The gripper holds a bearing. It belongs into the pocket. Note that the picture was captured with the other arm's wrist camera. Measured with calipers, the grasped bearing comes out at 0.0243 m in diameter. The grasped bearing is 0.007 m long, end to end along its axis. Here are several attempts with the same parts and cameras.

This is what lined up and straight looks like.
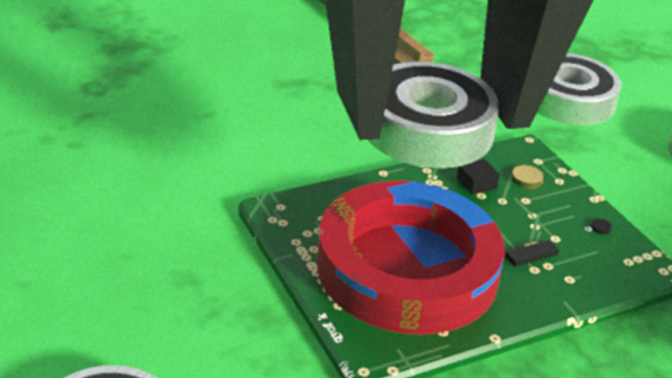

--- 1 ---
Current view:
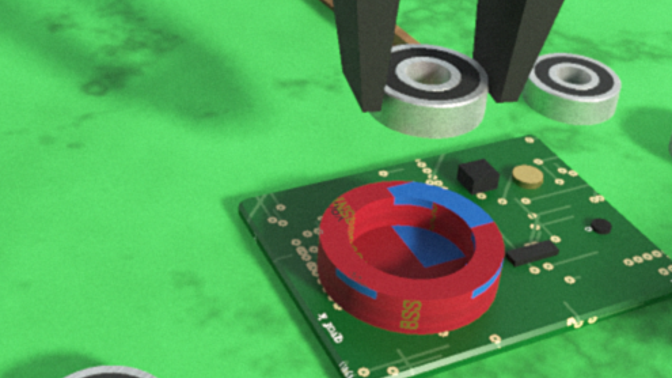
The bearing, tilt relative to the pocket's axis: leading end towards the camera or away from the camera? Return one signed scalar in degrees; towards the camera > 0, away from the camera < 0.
0
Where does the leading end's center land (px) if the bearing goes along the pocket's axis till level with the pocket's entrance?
(413, 179)

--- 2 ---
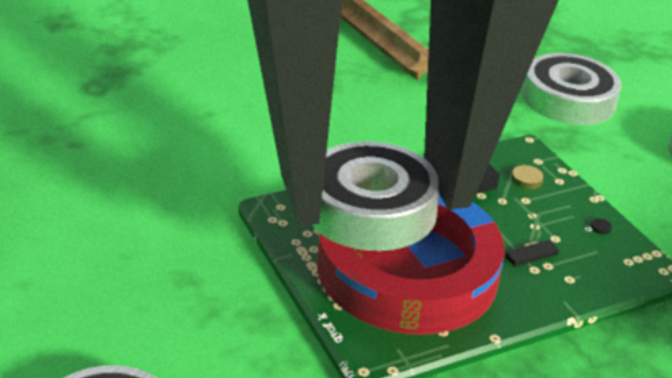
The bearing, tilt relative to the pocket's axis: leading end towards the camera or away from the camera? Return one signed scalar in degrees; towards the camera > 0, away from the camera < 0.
+2
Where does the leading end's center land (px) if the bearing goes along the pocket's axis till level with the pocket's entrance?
(365, 253)

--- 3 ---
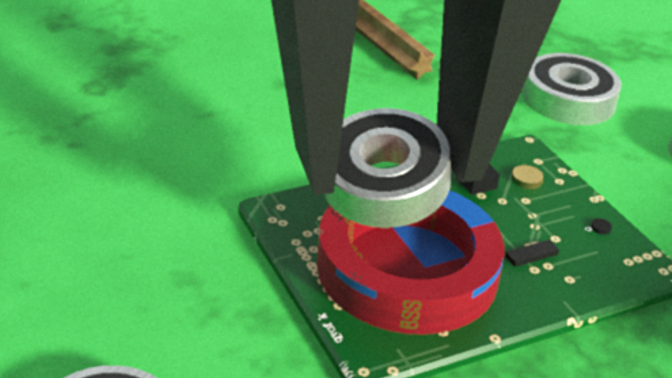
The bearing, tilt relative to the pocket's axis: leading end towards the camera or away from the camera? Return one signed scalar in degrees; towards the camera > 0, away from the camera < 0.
-10
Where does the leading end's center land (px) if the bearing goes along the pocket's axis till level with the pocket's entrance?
(379, 234)

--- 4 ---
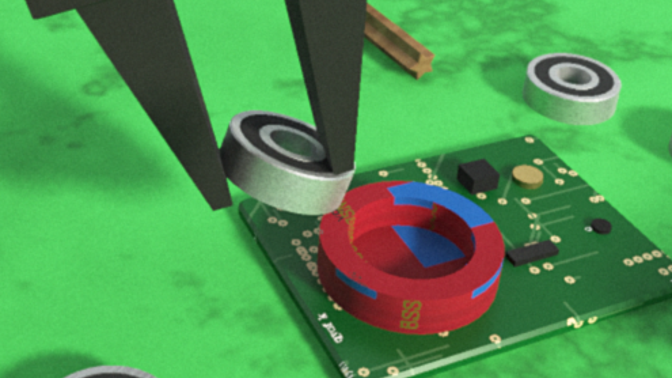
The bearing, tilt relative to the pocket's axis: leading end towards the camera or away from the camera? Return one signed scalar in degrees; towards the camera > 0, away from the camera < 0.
+12
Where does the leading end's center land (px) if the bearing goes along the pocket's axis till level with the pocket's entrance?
(275, 244)

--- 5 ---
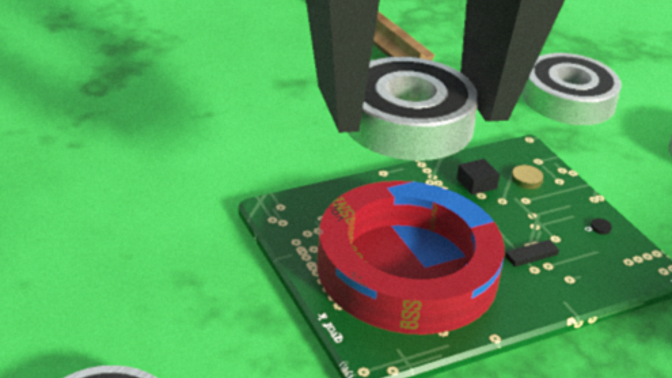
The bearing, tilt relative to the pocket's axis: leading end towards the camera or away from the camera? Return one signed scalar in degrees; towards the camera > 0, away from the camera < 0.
+1
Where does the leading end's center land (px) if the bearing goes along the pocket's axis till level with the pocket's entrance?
(393, 228)

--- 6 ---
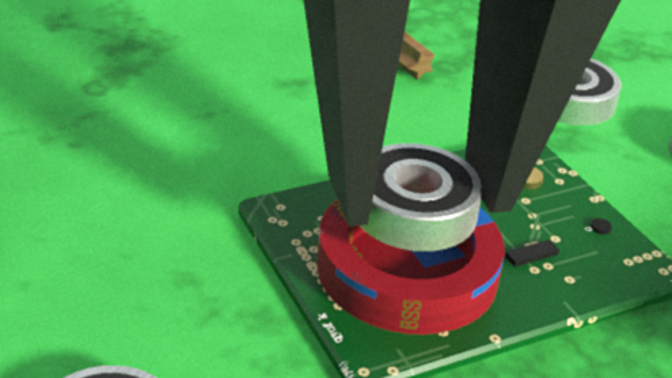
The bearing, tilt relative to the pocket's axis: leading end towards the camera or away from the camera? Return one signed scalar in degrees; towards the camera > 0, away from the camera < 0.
0
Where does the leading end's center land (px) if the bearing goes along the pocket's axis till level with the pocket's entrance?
(410, 236)

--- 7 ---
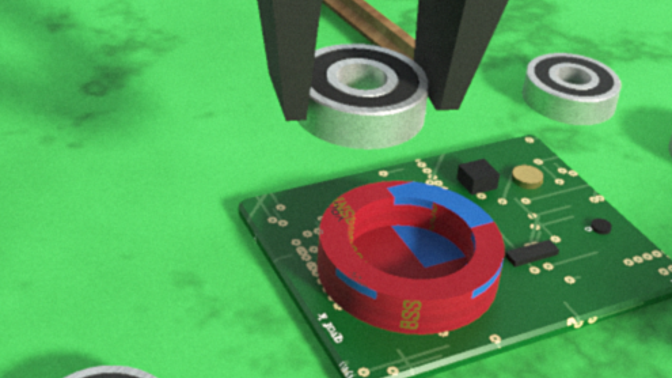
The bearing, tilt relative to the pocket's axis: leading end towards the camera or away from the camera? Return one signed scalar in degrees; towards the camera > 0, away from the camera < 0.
0
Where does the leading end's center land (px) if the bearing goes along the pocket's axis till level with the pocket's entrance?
(346, 227)
